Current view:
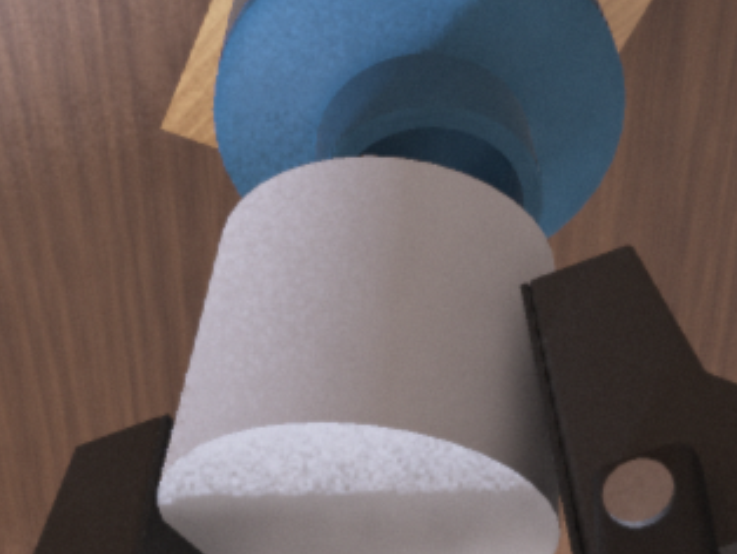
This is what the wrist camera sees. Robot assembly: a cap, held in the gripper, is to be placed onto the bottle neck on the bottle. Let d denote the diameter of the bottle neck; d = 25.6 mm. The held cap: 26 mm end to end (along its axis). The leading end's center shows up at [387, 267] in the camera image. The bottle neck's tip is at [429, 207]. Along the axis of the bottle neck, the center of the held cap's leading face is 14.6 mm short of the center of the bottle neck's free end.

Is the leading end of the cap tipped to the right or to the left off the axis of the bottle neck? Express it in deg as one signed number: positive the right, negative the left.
7
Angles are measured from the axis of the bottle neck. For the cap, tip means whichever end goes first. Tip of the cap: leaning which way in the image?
Right
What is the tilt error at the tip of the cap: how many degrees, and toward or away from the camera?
14° toward the camera
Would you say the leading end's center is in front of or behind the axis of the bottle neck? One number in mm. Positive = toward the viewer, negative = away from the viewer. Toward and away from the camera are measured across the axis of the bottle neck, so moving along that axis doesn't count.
3.8
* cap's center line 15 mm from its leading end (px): [371, 405]
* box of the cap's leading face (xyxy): [222, 155, 553, 359]
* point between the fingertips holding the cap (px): [377, 409]
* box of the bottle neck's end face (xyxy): [317, 112, 539, 294]
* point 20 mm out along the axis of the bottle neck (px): [440, 332]
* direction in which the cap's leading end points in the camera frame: [0.07, -0.69, 0.72]
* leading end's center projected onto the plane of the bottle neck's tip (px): [384, 182]
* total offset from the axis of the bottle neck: 6.1 mm
